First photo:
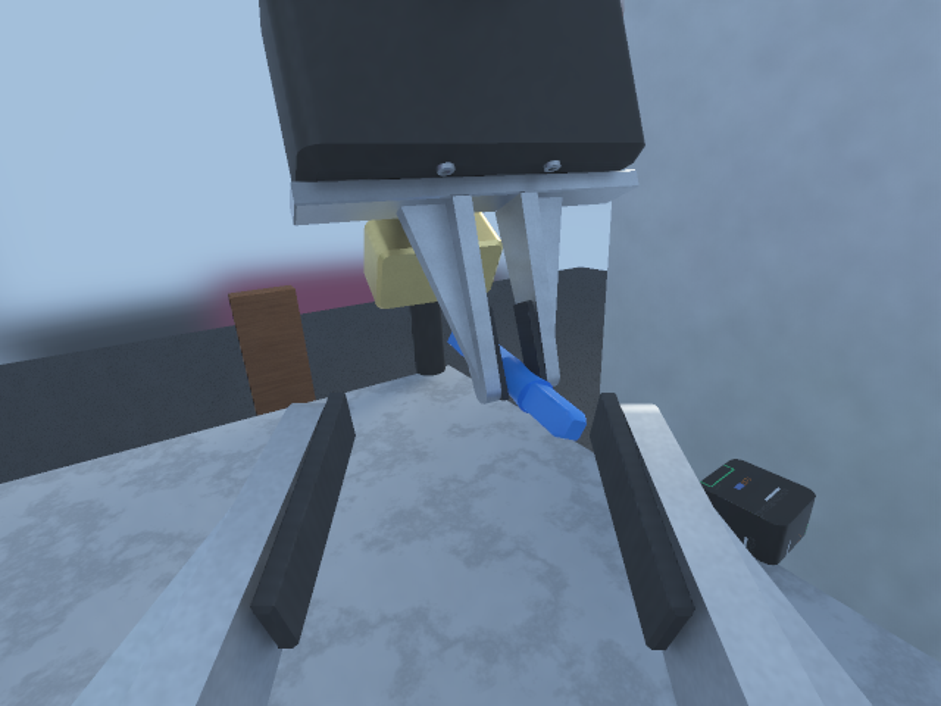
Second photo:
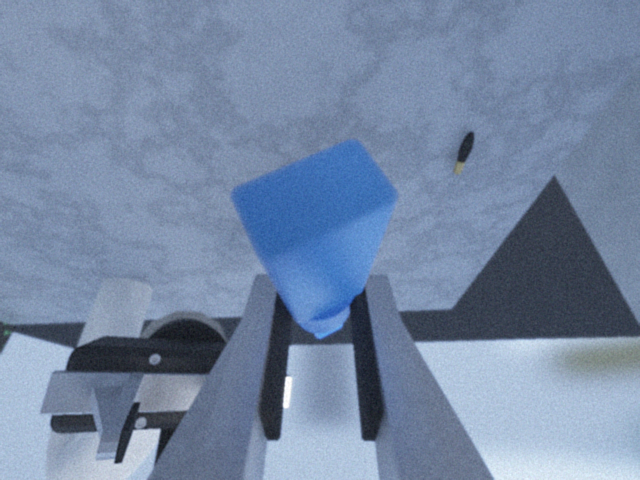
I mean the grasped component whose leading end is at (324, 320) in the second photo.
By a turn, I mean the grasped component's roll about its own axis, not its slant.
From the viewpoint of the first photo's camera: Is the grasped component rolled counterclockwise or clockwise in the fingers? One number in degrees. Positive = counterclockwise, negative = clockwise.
-27.2
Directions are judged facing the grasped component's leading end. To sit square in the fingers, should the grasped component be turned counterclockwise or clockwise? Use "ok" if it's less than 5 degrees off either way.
Counterclockwise
